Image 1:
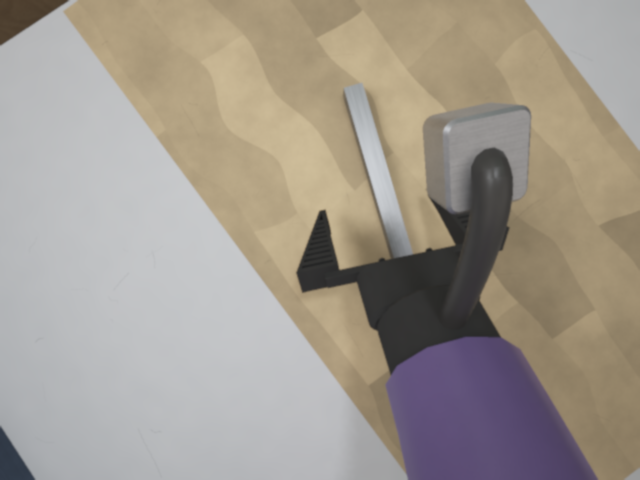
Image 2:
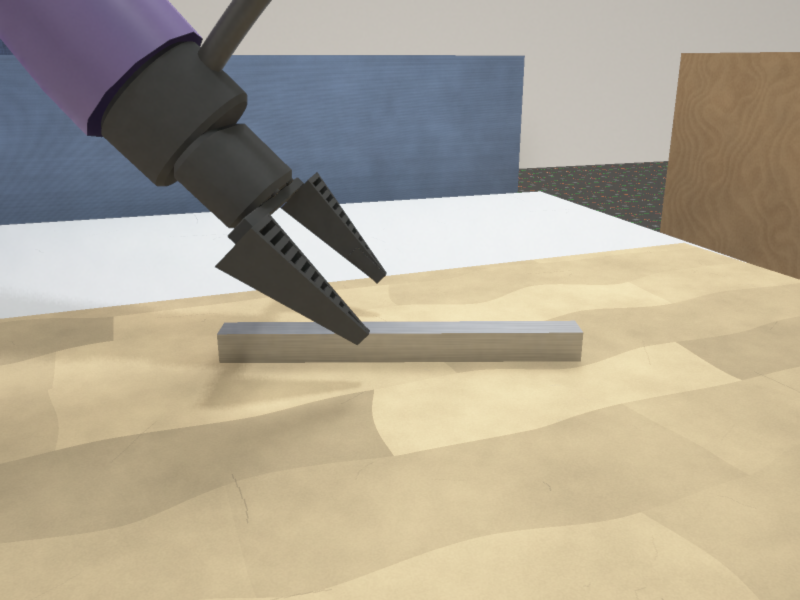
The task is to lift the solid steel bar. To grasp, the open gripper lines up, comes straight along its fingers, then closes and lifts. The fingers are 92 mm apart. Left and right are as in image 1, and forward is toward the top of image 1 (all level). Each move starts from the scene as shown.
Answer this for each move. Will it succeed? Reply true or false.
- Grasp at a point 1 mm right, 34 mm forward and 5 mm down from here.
false
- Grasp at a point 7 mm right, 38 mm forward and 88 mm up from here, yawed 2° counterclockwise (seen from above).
false
